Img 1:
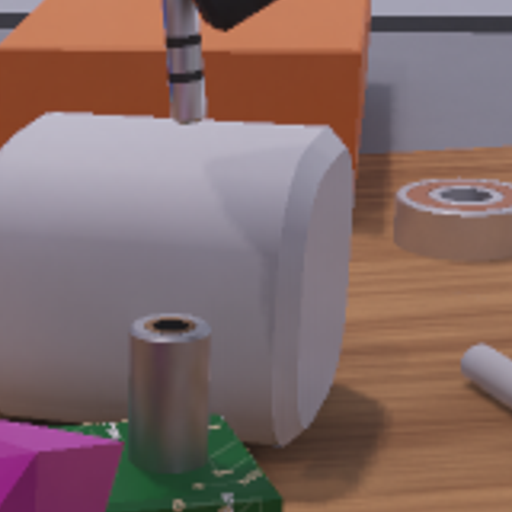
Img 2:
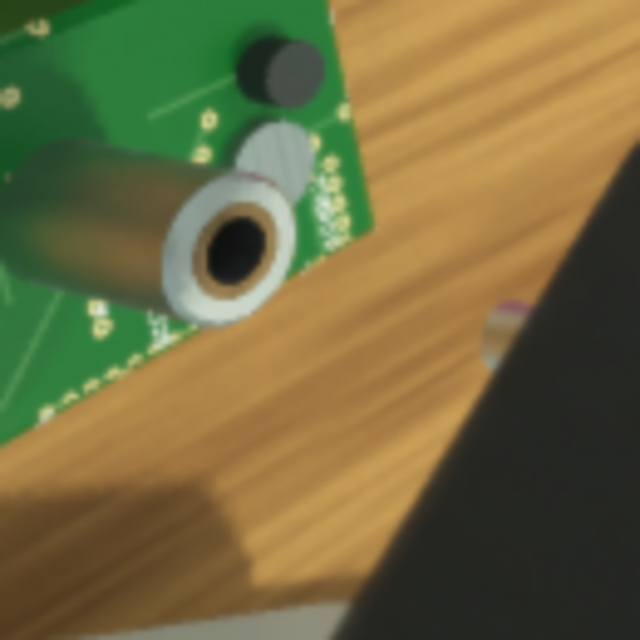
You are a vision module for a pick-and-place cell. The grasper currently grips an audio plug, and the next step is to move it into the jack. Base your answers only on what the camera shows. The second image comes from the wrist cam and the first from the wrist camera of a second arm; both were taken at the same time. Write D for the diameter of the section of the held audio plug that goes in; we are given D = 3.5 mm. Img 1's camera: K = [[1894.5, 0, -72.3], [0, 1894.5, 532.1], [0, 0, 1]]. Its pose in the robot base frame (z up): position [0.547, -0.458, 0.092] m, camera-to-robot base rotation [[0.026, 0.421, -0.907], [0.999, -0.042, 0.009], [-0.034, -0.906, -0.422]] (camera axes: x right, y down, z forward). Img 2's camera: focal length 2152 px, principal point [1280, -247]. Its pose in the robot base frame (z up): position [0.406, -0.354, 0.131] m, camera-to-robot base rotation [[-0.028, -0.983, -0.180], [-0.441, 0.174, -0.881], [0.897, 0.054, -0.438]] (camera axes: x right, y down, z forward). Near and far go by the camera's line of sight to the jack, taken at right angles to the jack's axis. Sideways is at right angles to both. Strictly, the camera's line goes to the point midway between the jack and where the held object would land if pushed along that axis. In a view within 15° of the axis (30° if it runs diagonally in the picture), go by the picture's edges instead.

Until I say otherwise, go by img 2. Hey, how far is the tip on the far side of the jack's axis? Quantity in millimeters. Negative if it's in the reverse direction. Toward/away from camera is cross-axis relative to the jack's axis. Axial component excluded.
-1
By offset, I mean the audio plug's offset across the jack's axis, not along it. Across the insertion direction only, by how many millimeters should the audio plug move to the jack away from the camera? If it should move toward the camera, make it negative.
+1 mm
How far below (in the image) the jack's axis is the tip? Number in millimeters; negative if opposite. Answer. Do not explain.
1
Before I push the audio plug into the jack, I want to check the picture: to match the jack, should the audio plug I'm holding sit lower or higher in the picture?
higher
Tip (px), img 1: [189, 121]
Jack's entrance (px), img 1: [170, 325]
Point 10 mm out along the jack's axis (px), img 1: [172, 232]
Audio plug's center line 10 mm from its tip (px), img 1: [181, 20]
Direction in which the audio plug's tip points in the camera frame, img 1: [0.14, 0.90, 0.40]
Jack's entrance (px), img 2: [235, 250]
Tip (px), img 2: [495, 333]
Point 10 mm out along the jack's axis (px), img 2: [362, 279]
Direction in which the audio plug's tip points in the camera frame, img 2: [-0.94, -0.05, 0.34]
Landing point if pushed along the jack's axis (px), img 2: [212, 267]
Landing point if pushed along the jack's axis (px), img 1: [184, 324]
